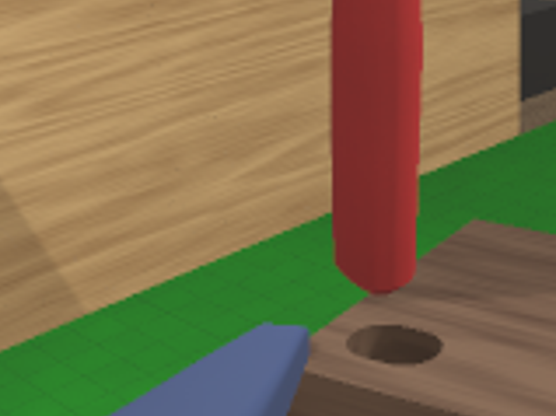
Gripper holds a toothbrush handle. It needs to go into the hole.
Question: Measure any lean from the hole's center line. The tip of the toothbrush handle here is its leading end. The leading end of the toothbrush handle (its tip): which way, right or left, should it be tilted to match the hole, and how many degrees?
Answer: Right, 3°

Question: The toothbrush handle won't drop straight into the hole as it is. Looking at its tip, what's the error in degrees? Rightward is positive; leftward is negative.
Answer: -3°

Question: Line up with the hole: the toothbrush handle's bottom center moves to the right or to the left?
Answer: Right

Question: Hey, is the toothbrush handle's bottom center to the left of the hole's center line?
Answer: Yes

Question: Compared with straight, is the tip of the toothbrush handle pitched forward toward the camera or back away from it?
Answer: The tip is pitched back away from the camera.

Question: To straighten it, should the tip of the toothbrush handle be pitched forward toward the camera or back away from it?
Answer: The tip should be pitched forward toward the camera.
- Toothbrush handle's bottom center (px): (374, 279)
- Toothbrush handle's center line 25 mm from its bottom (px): (374, 170)
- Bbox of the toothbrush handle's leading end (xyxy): [350, 264, 398, 295]
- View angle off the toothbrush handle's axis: 48°
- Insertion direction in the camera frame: [0.00, 0.92, 0.38]
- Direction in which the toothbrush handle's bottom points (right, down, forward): [-0.09, 0.77, 0.63]
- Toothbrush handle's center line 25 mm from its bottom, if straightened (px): (366, 149)
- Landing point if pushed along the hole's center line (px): (378, 343)
